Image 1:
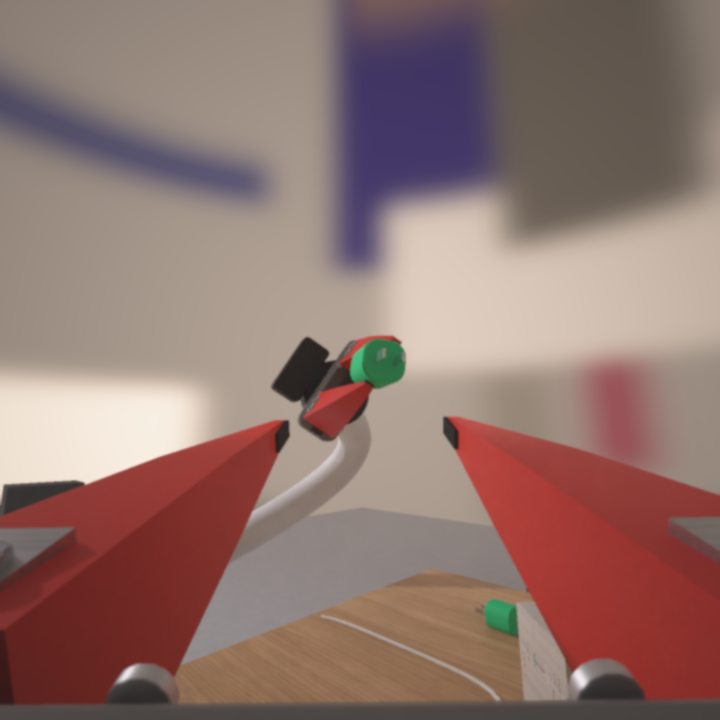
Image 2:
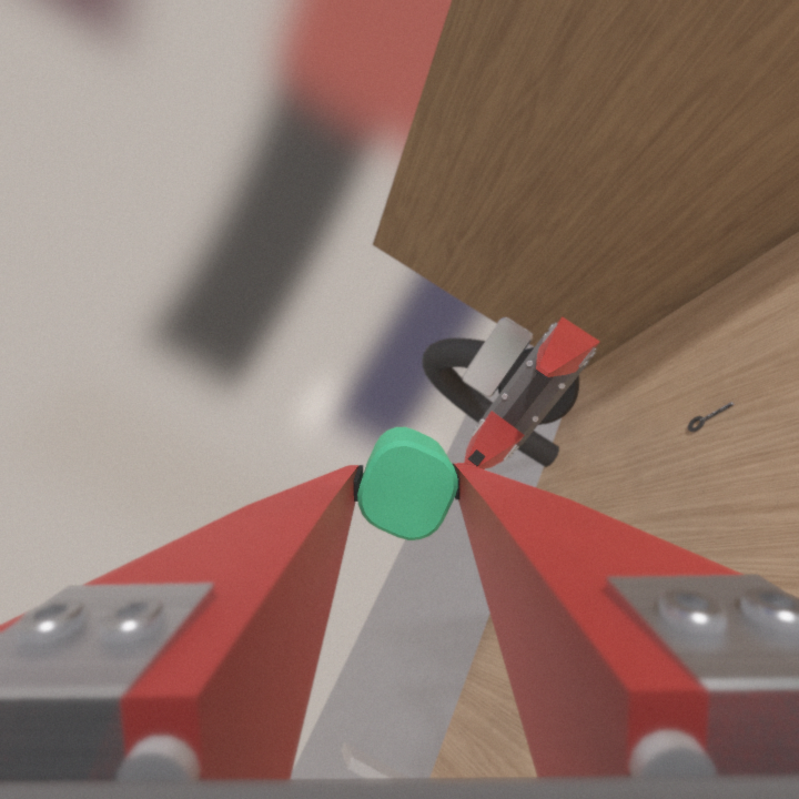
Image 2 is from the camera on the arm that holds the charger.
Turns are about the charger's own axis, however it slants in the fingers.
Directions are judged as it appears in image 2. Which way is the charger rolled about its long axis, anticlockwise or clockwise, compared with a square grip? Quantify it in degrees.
clockwise, 26°
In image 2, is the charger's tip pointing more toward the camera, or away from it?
away
